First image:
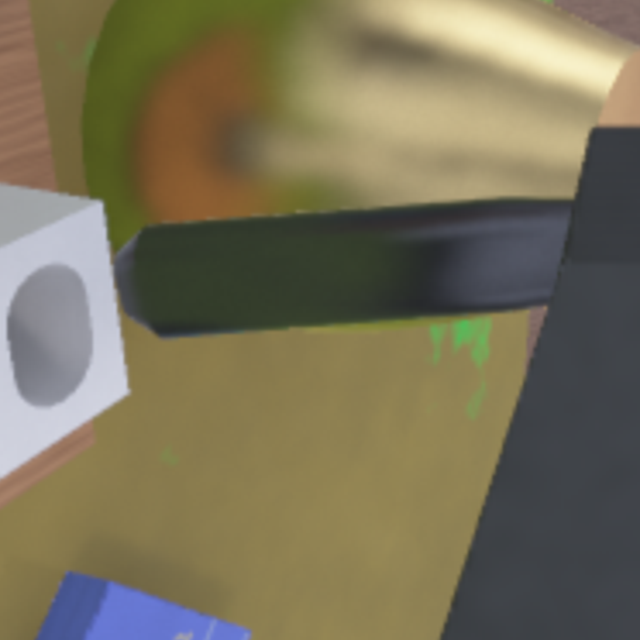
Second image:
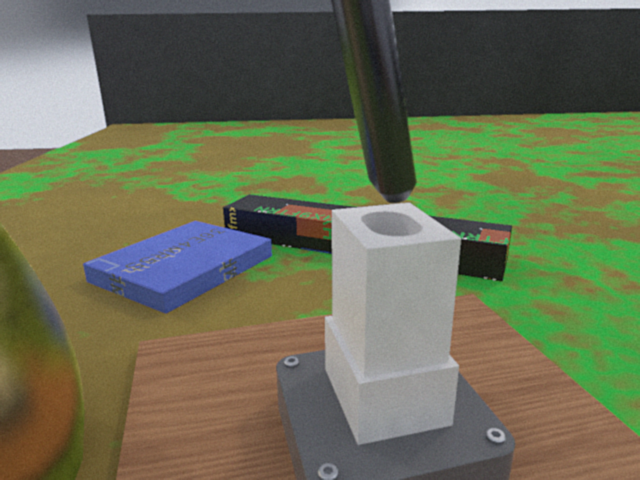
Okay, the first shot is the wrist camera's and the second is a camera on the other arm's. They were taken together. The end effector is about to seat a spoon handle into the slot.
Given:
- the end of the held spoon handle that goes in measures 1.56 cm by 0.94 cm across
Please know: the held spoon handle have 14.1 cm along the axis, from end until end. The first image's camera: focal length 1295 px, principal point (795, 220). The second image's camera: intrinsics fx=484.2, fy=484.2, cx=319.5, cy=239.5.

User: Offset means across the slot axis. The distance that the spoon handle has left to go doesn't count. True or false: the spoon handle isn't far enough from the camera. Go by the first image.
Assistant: True
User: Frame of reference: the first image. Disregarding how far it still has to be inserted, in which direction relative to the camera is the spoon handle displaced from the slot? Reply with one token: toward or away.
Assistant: toward
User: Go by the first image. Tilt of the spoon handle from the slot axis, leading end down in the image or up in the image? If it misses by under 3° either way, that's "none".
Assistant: Down
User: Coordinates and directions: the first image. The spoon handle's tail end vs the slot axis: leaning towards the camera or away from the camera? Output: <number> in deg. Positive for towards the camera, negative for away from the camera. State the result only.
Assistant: -9.0
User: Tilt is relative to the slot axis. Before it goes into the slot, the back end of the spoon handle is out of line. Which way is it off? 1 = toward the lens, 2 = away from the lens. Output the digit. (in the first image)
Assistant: 2
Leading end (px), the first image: (127, 283)
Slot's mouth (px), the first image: (51, 336)
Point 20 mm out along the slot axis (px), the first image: (183, 361)
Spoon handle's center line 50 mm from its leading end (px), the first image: (507, 254)
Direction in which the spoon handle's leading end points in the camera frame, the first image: [-1.00, 0.08, 0.00]
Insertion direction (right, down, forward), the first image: [-0.97, -0.15, 0.19]
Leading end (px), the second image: (394, 193)
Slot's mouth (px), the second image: (390, 223)
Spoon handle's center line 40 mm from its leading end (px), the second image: (362, 17)
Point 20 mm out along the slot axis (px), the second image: (394, 147)
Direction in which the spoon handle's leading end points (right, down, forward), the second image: [0.24, 0.81, 0.54]
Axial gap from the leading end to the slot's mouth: 0.0105 m
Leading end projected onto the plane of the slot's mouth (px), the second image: (392, 234)
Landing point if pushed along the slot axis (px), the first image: (59, 271)
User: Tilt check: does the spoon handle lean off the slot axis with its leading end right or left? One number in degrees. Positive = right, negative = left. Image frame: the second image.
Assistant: 11.0
